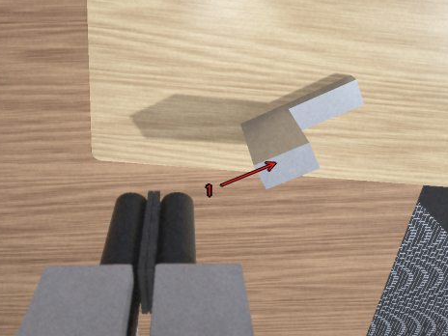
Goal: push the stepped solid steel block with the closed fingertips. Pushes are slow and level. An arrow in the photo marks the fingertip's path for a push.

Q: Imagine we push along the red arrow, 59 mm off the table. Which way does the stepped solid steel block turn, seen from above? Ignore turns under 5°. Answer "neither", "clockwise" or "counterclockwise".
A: neither
